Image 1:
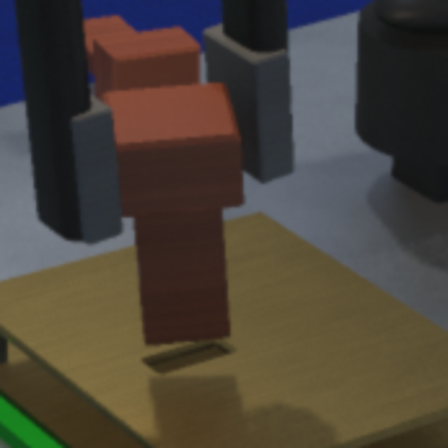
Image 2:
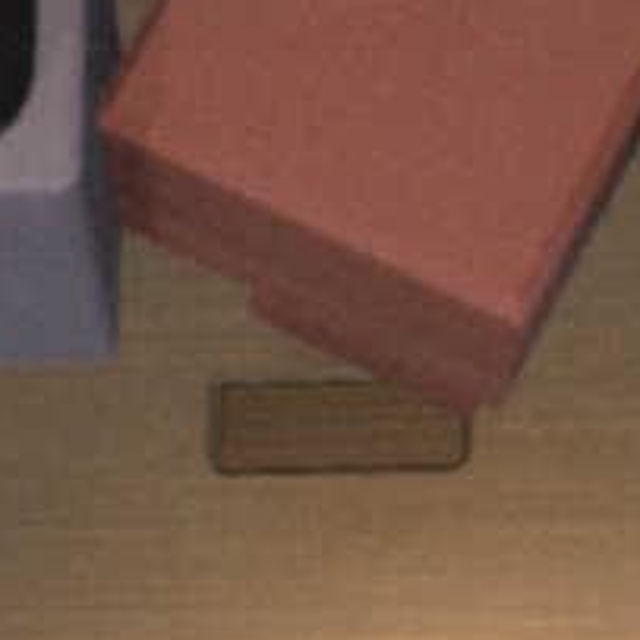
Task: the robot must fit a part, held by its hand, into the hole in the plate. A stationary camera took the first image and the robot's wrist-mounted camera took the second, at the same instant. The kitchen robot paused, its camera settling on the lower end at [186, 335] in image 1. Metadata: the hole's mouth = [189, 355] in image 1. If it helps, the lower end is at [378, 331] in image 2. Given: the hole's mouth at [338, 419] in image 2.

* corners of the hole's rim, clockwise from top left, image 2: [218, 380], [459, 373], [460, 459], [217, 465]
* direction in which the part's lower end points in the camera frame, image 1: [-0.02, 0.84, 0.54]
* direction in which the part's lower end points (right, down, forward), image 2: [0.09, 0.18, 0.98]

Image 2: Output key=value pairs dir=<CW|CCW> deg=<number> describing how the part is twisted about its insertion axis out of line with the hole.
dir=CW deg=27

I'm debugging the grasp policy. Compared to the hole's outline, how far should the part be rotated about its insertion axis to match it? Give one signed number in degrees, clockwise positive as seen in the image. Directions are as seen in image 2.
-27°
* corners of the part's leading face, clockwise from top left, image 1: [145, 332], [225, 324], [228, 337], [147, 346]
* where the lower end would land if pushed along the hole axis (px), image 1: [186, 367]

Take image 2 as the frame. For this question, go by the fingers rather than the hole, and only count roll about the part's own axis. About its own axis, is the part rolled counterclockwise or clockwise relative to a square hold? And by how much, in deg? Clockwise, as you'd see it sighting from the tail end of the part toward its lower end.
27° clockwise
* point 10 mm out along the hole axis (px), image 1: [189, 310]
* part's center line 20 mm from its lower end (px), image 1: [180, 247]

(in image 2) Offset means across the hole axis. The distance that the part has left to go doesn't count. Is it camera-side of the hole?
No.
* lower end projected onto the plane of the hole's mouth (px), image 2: [384, 361]

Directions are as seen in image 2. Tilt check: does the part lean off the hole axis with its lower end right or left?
left

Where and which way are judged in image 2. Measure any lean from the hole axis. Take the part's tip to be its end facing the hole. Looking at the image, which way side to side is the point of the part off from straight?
Left
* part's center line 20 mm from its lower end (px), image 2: [390, 225]
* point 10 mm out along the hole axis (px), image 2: [327, 381]
